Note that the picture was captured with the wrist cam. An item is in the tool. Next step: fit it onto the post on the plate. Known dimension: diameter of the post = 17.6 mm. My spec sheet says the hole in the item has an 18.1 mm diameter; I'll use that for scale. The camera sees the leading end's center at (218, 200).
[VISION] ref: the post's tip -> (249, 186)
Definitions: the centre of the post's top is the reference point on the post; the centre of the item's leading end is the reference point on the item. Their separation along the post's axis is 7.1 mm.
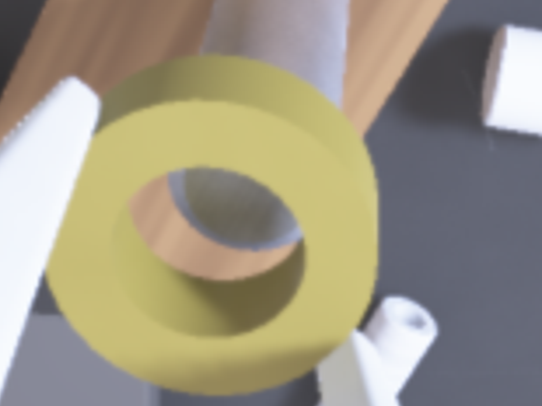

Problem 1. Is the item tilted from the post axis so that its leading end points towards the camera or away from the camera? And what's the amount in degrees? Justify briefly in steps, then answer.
If it were straight, the item would be seen about 29° from end-on
It's seen about 28° from end-on
Its back end leans 29 - 28 = 1° towards the camera, so its leading end points away from the camera
Answer: 1 degree away
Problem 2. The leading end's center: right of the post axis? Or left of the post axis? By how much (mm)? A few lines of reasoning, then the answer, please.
Leading end at (218, 200), post at (249, 186)
Gap along the axis ≈ 7.1 mm
Pushed straight on, it lands at (225, 167)
Its miss has a component of 26.6 px left
Scale that way ≈ 9.74 px/mm
Offset = 26.6 / 9.74 = 2.7 mm
Answer: 2.7 mm left
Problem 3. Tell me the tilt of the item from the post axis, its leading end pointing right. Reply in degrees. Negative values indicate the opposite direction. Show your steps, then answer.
Leading end at (218, 200)
10 mm back along its center line: (208, 250)
If it were straight, that would be at (207, 250)
The difference has a component of 1.1 px right
At about 10.81 px/mm, that's 1.1 / 10.81 = 0.1 mm
Its back end leans asin(0.1 / 10) = 1° that way, so its leading end points left
Answer: -1
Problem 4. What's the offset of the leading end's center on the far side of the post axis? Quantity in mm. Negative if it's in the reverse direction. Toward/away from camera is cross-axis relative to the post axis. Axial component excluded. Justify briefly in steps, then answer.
Leading end at (218, 200), post at (249, 186)
Gap along the axis ≈ 7.1 mm
Pushed straight on, it lands at (225, 167)
Its miss has a component of 14.1 px towards the camera
Scale that way ≈ 8.64 px/mm
Offset = 14.1 / 8.64 = 1.6 mm
Answer: -1.6
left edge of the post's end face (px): (184, 173)
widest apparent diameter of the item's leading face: 315 px
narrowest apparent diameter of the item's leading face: 277 px
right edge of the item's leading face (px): (373, 230)
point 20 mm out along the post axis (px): (230, 287)
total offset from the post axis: 3.2 mm
